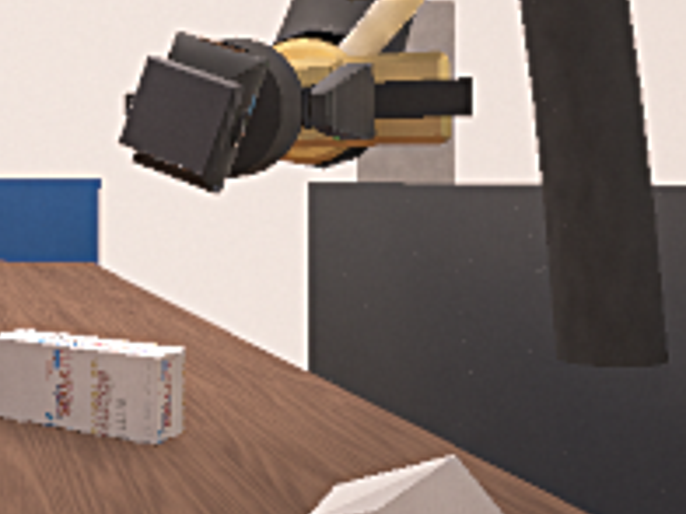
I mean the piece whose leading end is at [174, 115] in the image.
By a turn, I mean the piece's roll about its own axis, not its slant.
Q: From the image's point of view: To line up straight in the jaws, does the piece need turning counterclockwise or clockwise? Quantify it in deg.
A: 22.1° counterclockwise
